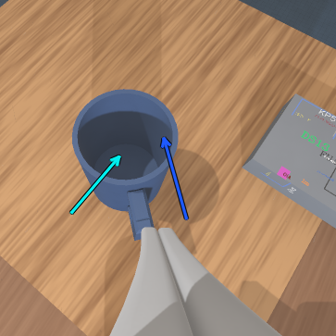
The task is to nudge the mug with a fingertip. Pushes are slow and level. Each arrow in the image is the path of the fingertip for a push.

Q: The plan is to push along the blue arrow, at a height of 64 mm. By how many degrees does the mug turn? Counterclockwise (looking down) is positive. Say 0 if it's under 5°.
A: 29
